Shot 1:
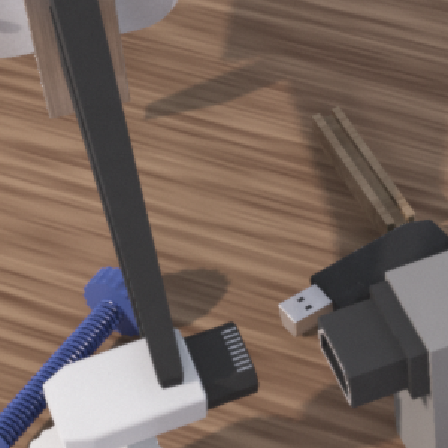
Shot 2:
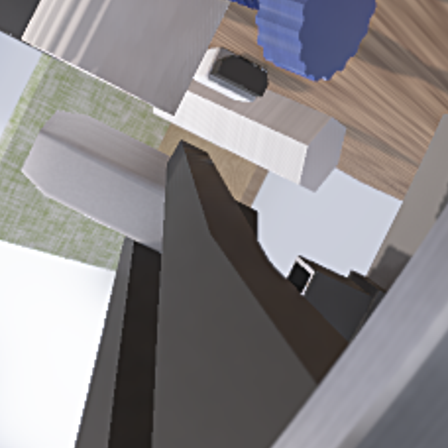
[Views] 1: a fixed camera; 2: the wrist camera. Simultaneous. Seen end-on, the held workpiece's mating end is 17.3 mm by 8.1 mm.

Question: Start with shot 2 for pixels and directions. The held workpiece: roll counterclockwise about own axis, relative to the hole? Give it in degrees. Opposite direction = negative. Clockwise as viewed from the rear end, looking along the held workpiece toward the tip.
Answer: -16.5
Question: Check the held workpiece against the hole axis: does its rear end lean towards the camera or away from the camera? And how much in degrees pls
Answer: 0.2° away
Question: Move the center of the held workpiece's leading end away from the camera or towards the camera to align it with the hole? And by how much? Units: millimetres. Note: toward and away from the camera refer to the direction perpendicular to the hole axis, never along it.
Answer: 15.9 mm away
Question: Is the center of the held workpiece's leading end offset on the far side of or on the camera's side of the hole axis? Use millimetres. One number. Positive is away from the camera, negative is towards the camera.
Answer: -15.9
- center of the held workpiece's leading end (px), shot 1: (245, 353)
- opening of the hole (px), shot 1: (334, 362)
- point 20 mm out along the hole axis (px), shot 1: (252, 391)
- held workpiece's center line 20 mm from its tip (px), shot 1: (164, 381)
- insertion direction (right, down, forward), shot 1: [0.91, -0.31, 0.26]
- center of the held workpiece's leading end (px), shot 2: (249, 243)
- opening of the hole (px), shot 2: (295, 283)
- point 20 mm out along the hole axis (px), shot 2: (215, 245)
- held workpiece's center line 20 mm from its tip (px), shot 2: (159, 199)
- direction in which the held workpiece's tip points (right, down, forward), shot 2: [0.89, 0.45, 0.00]
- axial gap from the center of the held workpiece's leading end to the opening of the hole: 16.5 mm
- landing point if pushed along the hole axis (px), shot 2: (320, 277)
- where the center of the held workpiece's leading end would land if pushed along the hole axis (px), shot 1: (311, 330)
